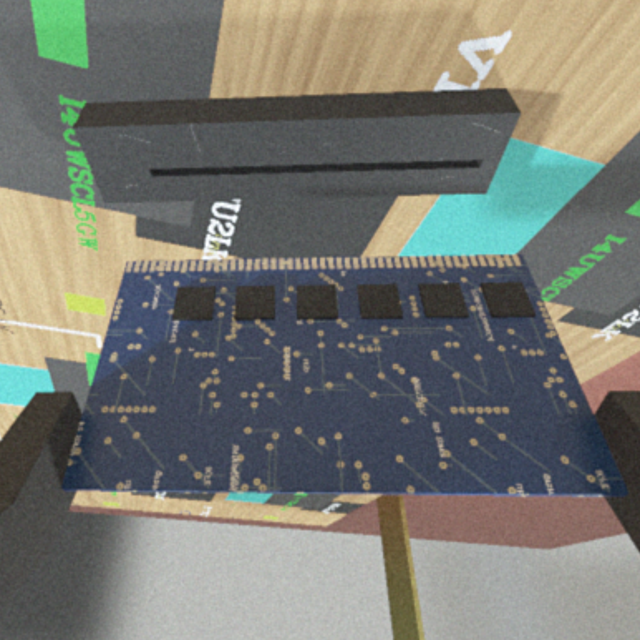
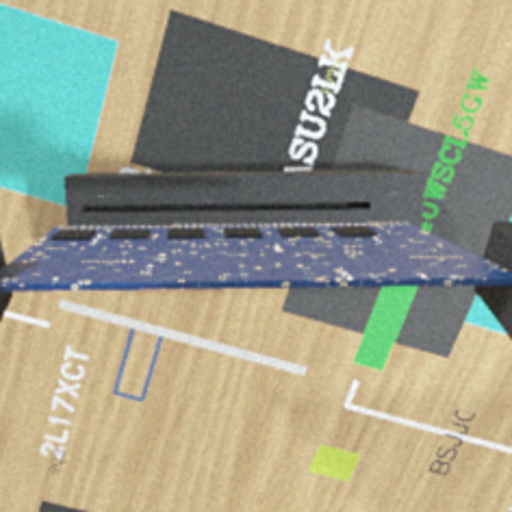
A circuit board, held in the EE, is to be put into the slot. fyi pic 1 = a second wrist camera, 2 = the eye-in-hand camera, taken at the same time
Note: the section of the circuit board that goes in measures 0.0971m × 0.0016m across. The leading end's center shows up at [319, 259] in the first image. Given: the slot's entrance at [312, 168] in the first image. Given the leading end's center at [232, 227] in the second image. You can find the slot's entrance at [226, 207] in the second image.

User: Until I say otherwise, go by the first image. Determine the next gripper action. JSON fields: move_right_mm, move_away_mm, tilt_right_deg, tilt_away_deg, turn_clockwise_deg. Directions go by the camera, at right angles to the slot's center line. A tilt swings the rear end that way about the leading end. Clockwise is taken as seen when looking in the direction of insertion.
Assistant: {"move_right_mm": -0.3, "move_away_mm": -0.2, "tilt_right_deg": 0, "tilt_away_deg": 0, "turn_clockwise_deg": 0}
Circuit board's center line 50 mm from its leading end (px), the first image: [333, 457]
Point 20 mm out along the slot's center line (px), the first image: [315, 212]
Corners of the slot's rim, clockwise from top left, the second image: [85, 204], [366, 201], [366, 209], [85, 212]
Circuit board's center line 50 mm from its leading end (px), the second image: [249, 275]
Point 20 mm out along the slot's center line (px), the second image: [229, 217]
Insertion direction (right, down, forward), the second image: [-0.02, -0.27, 0.96]
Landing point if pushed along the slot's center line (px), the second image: [225, 206]
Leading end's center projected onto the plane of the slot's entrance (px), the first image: [313, 169]

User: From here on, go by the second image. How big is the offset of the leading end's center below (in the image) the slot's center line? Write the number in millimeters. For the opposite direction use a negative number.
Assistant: -0.2
